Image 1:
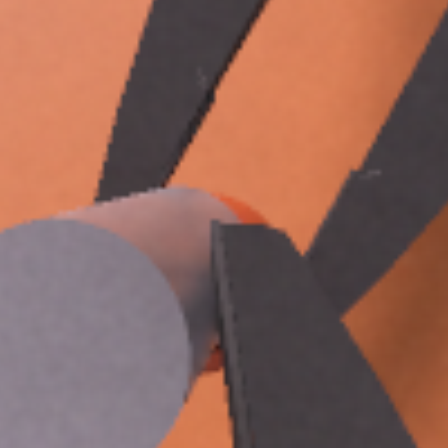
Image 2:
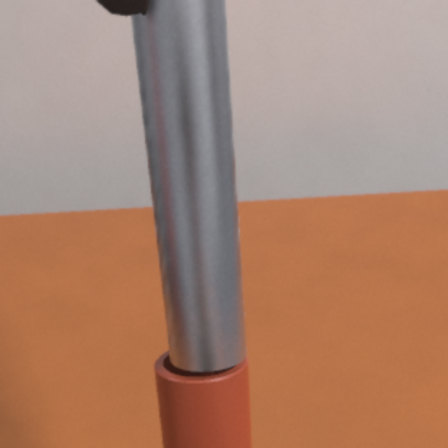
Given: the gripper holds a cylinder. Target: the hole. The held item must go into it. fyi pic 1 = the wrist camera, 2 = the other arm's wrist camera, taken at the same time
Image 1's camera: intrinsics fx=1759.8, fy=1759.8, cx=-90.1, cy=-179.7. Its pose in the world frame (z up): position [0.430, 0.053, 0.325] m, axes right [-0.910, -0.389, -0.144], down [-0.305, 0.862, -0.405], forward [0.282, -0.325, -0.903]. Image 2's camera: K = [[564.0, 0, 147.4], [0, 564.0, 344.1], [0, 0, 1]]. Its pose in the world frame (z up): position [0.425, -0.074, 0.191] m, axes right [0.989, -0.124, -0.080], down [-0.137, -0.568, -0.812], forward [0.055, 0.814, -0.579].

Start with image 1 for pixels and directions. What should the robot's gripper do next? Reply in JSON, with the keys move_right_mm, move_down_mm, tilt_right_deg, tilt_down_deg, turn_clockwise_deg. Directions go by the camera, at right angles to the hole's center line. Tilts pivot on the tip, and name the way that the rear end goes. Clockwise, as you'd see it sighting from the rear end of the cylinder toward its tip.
{"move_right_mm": 0.2, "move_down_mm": 3.0, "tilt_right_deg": 0, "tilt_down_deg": -1, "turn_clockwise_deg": 0}
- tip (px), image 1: (180, 258)
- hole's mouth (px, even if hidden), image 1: (184, 284)
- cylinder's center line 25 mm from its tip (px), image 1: (160, 273)
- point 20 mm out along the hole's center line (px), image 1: (168, 293)
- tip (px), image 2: (208, 355)
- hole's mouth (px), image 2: (200, 360)
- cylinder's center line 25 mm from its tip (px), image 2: (197, 236)
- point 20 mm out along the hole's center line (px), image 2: (193, 270)
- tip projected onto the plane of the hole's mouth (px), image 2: (208, 364)
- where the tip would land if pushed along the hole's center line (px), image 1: (181, 257)

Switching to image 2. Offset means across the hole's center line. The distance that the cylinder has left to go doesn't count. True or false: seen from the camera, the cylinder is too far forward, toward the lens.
True
